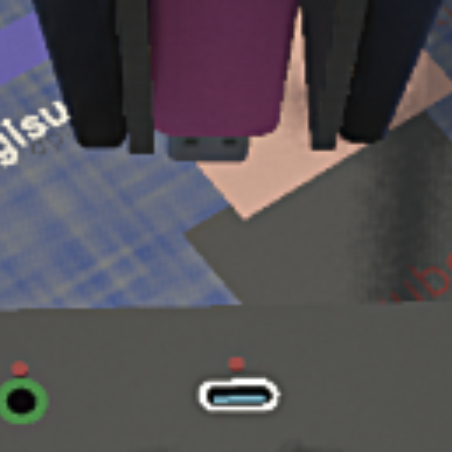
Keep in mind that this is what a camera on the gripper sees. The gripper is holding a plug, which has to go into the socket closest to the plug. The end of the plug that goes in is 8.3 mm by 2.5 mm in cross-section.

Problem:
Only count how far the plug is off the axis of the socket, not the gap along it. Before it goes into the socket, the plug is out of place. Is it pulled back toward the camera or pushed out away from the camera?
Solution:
Pushed out
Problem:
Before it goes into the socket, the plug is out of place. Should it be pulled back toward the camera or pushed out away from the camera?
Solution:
Pulled back
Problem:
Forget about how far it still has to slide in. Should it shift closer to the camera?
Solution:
Yes
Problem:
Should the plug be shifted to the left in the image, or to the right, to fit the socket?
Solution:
It should be shifted to the right.
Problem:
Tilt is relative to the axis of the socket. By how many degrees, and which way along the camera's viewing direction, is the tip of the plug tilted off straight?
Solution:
5.7° away from the camera
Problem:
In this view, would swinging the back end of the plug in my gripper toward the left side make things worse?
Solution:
No
